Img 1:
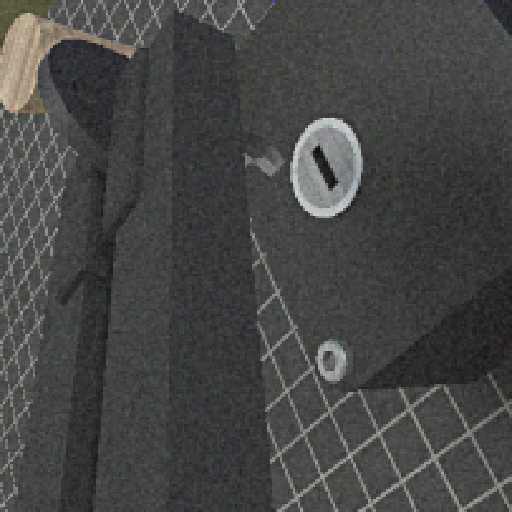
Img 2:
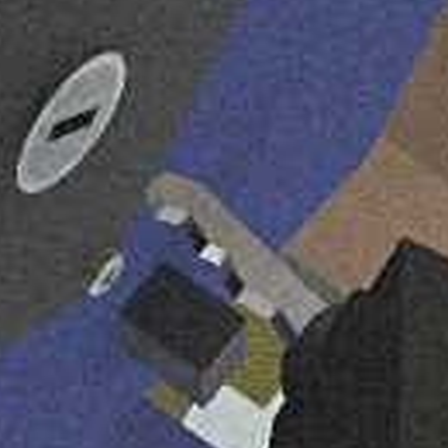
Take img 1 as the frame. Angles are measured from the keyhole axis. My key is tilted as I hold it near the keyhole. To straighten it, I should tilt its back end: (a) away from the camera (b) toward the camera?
a
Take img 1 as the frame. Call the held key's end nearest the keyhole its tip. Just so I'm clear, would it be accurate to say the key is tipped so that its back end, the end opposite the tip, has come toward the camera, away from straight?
Yes
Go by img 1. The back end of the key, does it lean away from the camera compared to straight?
No
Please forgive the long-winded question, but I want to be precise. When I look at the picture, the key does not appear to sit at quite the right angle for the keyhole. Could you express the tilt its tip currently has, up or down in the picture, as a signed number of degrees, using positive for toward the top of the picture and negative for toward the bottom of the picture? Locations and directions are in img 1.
-7°
